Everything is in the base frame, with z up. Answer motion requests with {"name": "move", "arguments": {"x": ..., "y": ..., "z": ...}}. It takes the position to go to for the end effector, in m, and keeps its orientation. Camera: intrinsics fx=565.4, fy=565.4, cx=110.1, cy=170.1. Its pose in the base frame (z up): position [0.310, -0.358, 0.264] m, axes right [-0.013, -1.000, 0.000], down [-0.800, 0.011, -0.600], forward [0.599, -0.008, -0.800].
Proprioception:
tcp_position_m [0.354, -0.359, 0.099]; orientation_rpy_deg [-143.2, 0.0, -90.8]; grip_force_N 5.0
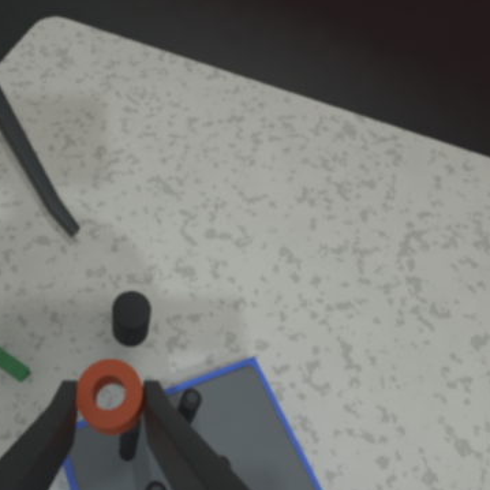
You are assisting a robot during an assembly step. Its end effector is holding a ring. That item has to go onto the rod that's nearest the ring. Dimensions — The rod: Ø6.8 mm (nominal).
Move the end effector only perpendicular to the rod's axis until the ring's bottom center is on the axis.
{"name": "move", "arguments": {"x": 0.356, "y": -0.365, "z": 0.099}}

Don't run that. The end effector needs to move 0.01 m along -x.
{"name": "move", "arguments": {"x": 0.344, "y": -0.359, "z": 0.099}}
